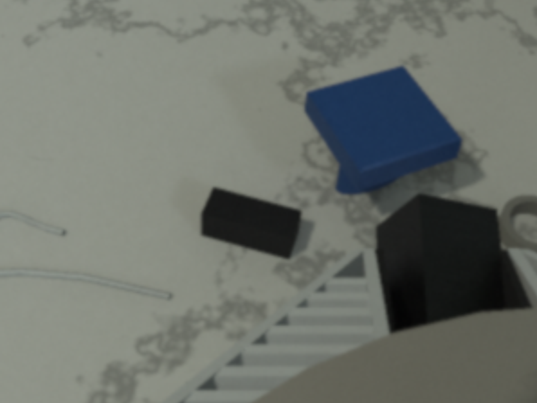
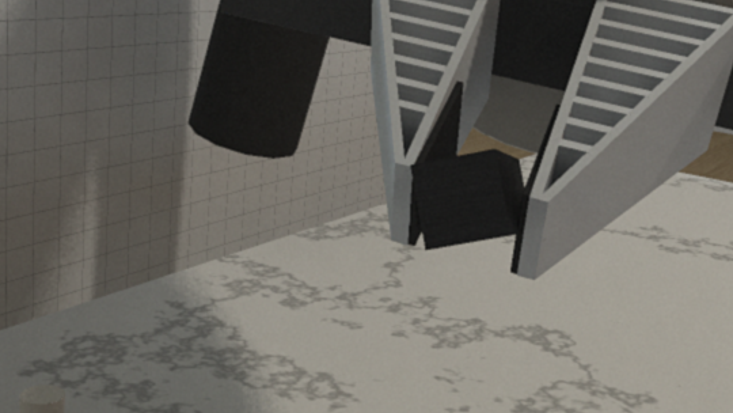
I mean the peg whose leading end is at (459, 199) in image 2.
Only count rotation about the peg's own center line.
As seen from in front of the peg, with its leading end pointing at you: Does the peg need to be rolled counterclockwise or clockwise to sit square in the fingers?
clockwise
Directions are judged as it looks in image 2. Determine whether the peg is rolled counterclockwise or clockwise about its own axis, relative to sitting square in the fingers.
counterclockwise
